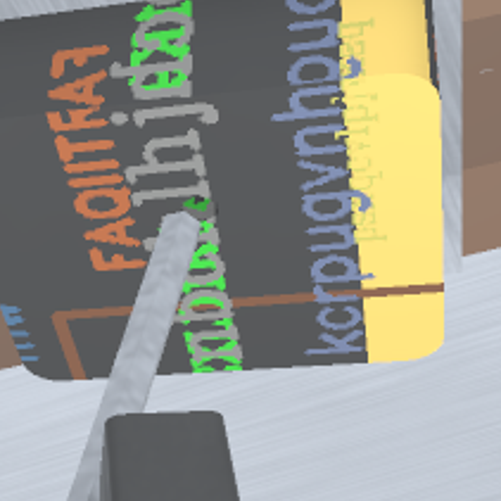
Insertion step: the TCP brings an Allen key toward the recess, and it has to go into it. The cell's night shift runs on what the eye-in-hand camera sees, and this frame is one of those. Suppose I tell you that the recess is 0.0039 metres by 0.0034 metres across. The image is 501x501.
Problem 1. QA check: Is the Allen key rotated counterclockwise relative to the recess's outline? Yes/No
No
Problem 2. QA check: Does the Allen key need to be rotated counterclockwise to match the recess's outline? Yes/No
Yes
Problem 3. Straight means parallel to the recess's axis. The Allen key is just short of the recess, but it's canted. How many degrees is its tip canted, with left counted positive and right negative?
-10°
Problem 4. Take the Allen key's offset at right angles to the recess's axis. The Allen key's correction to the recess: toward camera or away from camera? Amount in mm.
Away from camera, 8.9 mm.
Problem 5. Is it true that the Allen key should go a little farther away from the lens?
Yes
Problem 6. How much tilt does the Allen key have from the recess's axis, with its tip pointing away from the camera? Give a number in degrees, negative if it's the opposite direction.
9
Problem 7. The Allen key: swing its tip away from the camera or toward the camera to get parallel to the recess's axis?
Toward
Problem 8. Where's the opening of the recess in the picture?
(199, 209)
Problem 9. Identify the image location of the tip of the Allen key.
(182, 225)
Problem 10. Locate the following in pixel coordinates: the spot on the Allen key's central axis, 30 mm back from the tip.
(97, 480)
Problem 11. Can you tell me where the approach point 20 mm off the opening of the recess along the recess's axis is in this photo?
(193, 379)
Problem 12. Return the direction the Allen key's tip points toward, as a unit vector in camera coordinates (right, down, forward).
[0.32, -0.71, 0.62]
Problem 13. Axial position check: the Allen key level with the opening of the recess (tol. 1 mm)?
No
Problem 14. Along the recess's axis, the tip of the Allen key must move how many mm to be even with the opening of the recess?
9.7 mm
